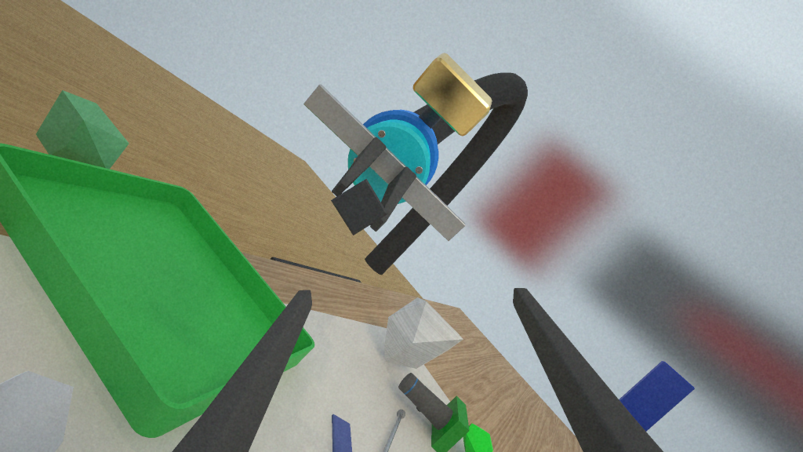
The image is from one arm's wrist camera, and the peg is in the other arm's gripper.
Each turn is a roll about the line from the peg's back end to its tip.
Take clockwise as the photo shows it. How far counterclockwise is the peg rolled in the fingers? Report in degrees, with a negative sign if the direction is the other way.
-16
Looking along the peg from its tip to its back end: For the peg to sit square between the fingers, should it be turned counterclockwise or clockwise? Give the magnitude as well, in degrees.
counterclockwise, 16 degrees
